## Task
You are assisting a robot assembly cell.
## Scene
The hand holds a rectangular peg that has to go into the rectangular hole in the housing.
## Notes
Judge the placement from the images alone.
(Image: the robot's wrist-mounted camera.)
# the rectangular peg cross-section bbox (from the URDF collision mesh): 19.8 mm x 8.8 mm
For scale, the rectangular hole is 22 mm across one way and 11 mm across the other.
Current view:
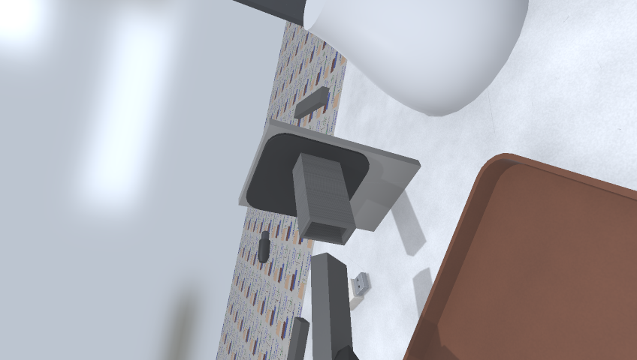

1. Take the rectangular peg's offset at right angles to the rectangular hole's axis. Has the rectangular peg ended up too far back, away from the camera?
Yes
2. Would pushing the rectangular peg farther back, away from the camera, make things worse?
Yes
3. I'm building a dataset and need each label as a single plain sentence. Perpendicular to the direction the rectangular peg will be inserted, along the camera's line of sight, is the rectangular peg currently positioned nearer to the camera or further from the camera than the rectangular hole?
It is positioned further from the camera.
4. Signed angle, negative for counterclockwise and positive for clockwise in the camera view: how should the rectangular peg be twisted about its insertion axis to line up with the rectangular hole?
-35.5°
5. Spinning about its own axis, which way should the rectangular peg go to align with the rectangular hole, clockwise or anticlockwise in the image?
It should go anticlockwise.
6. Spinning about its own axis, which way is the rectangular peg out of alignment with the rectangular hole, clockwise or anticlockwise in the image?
It's out clockwise.
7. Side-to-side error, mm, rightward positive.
-1.8 mm
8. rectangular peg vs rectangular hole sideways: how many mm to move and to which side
1.8 mm, right
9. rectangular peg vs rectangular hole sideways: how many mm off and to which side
1.8 mm, left
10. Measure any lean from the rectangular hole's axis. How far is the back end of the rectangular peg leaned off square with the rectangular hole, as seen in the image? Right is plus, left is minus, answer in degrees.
-6.4°
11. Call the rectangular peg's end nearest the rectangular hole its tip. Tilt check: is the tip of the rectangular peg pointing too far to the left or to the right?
right
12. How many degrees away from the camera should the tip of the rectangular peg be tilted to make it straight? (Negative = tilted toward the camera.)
14.1°
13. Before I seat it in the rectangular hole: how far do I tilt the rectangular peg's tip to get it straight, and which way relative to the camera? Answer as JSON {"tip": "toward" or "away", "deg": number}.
{"tip": "away", "deg": 14.1}
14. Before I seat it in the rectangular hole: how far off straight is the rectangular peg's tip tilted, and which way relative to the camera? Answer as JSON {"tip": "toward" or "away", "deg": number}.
{"tip": "toward", "deg": 14.1}
